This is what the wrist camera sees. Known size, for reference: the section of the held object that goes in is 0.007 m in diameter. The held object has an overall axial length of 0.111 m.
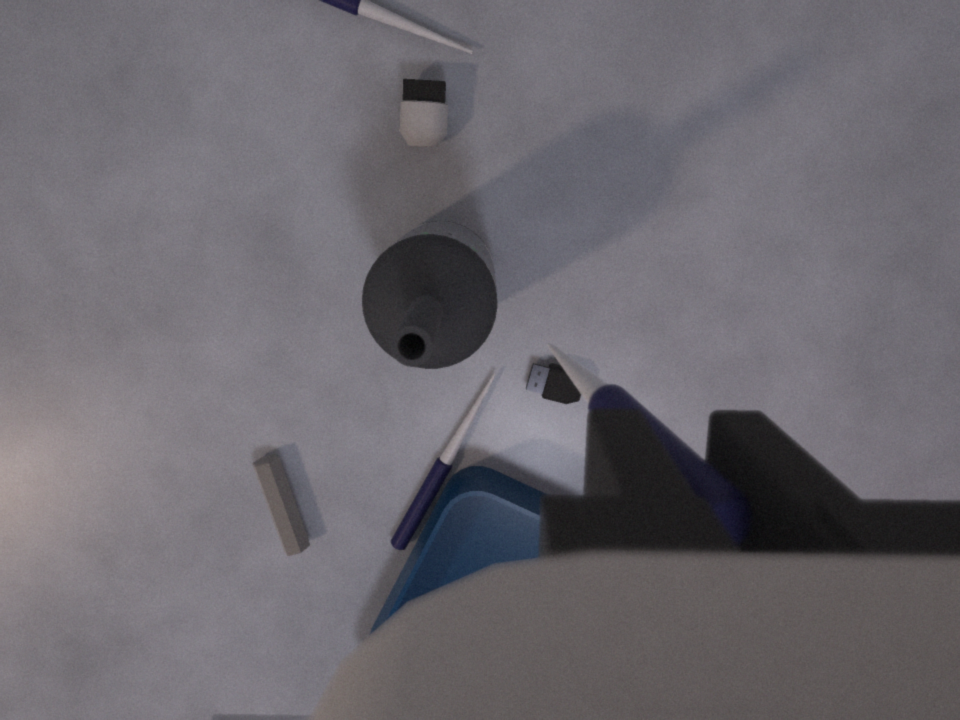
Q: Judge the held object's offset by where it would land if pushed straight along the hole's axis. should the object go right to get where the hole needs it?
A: no
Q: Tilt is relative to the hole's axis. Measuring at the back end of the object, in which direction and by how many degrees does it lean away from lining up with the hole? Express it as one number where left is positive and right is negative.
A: -8°
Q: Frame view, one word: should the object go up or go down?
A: down
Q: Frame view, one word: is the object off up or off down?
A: up
